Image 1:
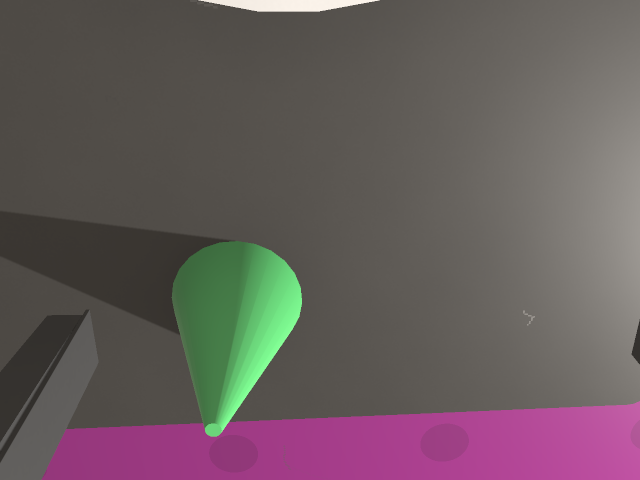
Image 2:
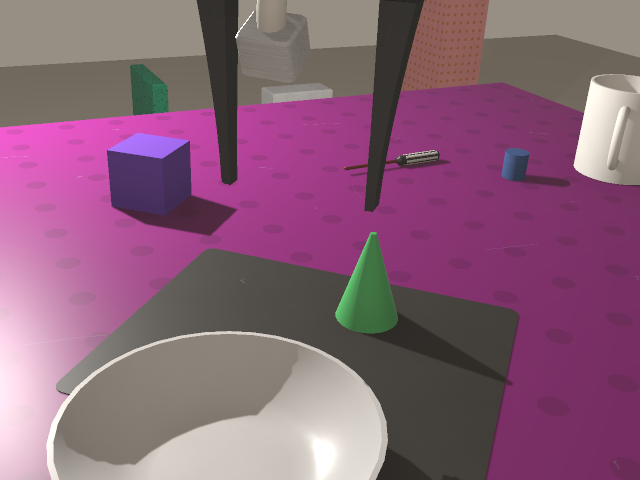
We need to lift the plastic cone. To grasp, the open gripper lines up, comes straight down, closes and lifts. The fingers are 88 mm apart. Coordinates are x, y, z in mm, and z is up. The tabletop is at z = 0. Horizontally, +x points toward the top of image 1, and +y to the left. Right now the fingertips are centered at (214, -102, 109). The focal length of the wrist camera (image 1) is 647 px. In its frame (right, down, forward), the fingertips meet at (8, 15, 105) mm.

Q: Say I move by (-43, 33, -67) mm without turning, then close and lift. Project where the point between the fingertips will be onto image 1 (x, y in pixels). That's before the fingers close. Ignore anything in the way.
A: (223, 333)

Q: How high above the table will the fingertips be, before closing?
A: 43 mm

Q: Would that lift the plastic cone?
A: No.

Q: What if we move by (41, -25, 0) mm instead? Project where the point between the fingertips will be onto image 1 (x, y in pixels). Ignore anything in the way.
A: (563, 71)
